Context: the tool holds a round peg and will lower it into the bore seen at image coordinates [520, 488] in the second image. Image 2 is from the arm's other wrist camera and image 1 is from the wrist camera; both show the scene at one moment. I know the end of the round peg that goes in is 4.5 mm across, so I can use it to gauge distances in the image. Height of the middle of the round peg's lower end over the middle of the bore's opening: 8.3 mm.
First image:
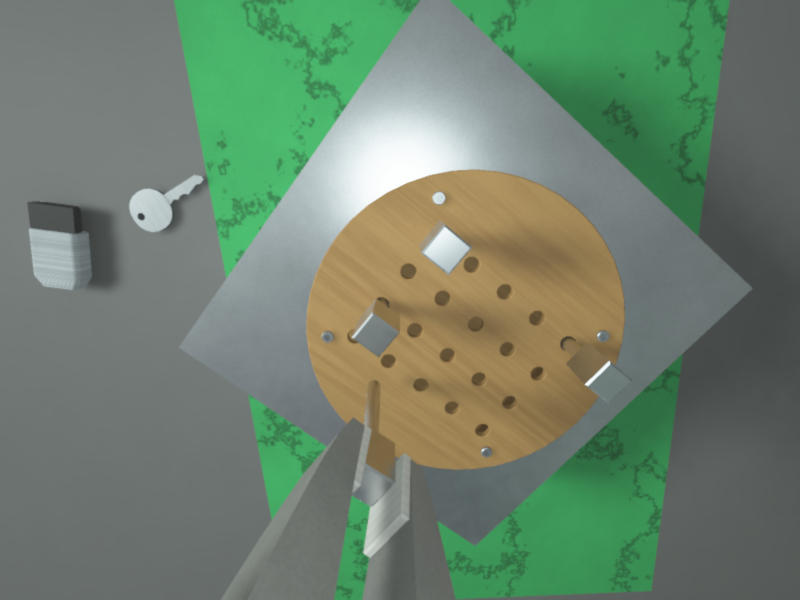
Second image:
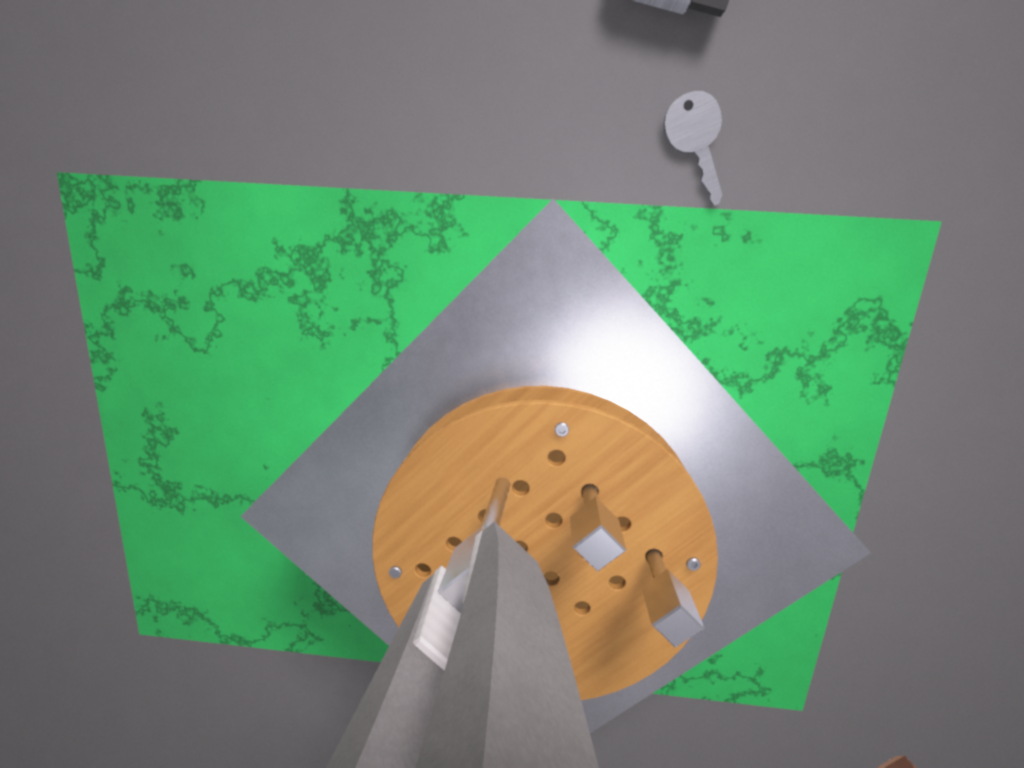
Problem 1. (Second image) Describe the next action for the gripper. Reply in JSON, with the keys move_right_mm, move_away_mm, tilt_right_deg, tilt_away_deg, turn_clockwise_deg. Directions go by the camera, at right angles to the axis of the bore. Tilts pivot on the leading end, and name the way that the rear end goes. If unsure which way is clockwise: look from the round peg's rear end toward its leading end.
{"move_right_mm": 5.5, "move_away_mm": 4.7, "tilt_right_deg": 3, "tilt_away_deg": -2, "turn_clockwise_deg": 0}
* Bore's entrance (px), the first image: (388, 361)
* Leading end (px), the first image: (374, 385)
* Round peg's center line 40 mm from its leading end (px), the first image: (368, 468)
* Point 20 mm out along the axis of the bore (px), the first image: (386, 388)
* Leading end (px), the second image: (502, 484)
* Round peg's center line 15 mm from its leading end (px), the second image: (494, 512)
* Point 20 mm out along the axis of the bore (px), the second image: (516, 523)
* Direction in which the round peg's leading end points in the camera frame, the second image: [0.13, -0.29, 0.95]
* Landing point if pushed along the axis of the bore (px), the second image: (505, 471)
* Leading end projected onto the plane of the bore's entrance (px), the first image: (375, 375)
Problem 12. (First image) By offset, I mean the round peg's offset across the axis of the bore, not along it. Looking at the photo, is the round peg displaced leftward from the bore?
Yes
